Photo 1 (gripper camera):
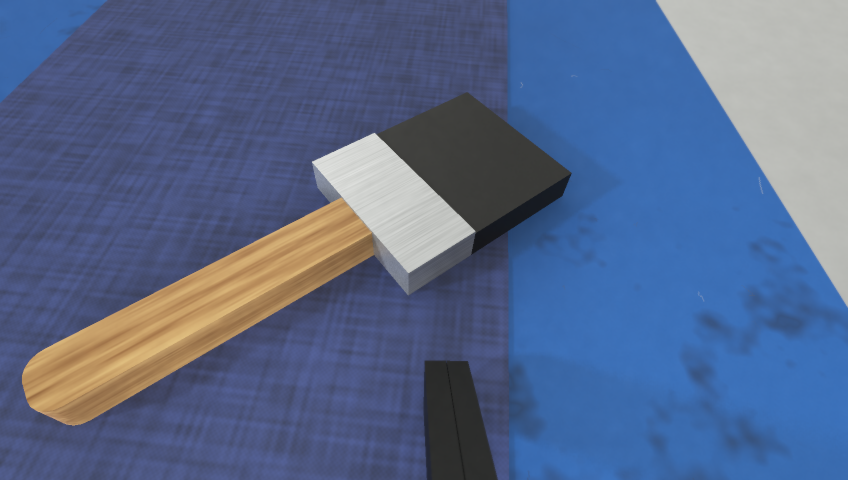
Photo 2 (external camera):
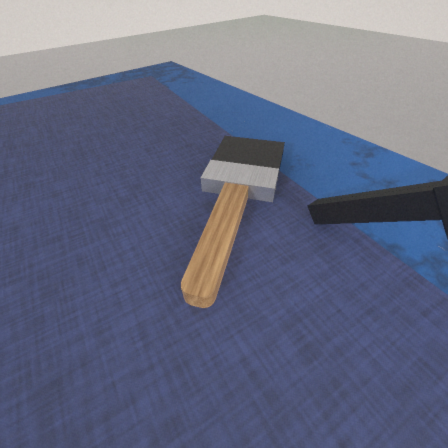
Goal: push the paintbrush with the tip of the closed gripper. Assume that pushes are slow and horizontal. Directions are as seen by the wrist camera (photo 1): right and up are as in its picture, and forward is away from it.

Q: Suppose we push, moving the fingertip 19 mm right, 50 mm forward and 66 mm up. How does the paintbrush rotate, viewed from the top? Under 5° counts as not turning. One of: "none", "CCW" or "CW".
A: CCW

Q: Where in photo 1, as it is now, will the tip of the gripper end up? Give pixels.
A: (490, 163)

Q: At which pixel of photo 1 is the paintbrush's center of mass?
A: (374, 216)
